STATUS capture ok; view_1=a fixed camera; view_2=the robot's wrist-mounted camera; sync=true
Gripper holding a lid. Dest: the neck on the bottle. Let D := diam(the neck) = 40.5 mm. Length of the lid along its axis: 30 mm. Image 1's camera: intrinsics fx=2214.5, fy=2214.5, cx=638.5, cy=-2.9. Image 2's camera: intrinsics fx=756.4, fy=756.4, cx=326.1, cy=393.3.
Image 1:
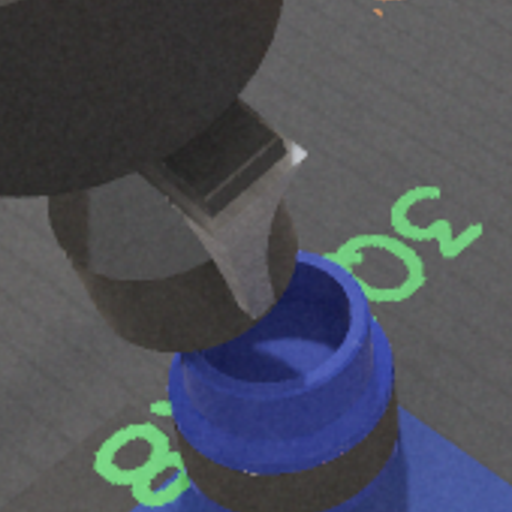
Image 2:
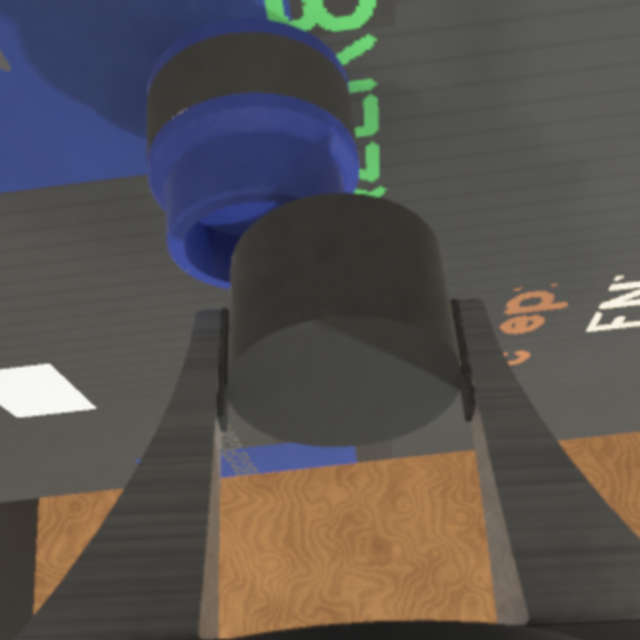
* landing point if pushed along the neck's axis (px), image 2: [331, 225]
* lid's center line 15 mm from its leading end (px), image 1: [175, 222]

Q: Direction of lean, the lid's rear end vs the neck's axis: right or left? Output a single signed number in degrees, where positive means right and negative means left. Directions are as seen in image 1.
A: -8

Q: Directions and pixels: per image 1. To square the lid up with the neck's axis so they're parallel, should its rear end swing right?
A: yes
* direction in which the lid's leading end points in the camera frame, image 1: [0.09, 0.60, 0.79]

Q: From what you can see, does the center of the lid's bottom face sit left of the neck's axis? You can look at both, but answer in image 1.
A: yes

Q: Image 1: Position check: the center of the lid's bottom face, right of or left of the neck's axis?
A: left
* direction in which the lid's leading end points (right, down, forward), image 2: [-0.04, -0.84, 0.54]

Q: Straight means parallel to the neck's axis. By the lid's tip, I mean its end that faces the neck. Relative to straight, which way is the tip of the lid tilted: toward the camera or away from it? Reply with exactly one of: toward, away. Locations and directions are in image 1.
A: away

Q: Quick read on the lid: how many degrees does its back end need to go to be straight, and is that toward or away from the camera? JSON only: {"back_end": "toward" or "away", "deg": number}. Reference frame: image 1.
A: {"back_end": "away", "deg": 8}
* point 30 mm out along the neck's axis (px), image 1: [257, 224]
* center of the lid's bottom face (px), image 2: [336, 272]
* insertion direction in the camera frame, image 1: [-0.01, 0.74, 0.68]
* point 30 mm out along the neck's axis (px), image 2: [268, 370]
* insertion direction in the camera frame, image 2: [-0.09, -0.93, 0.37]
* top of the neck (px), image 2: [259, 247]
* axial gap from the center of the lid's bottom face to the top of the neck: 11.7 mm
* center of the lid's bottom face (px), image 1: [194, 259]
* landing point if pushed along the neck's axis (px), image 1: [201, 295]
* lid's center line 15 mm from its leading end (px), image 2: [340, 329]
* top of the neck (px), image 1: [272, 319]

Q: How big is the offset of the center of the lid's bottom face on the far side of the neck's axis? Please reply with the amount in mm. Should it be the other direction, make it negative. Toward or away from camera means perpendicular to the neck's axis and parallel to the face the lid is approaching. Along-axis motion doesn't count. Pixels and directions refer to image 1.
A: 10.3

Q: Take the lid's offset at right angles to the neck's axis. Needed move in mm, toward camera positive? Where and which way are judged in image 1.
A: 10.3 mm
